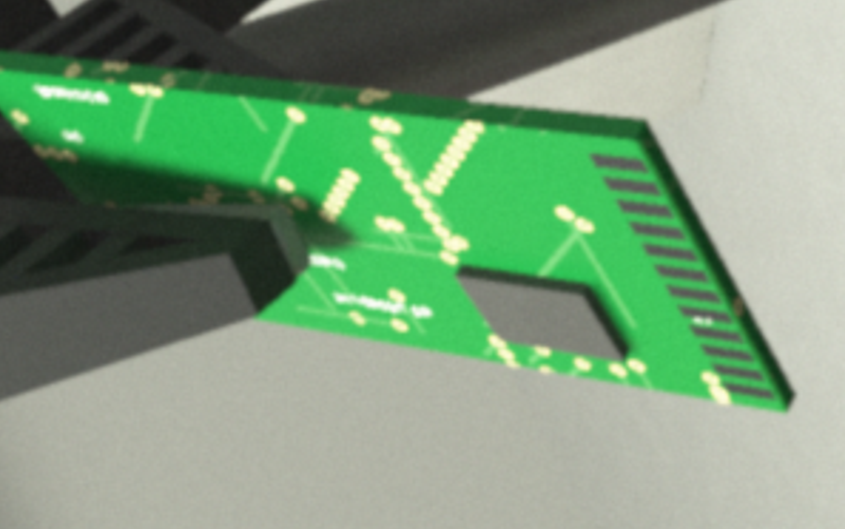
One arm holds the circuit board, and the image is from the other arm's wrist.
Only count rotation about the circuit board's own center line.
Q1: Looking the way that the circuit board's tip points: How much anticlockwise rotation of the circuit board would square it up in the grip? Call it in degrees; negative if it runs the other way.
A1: 18.6

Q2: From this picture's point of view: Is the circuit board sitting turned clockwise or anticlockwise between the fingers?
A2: anticlockwise

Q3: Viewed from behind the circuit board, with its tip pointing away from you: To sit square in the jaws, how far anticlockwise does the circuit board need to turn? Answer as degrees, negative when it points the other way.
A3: 18.6

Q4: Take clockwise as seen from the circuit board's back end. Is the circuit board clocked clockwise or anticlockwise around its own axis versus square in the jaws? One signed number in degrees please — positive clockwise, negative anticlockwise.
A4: 18.6
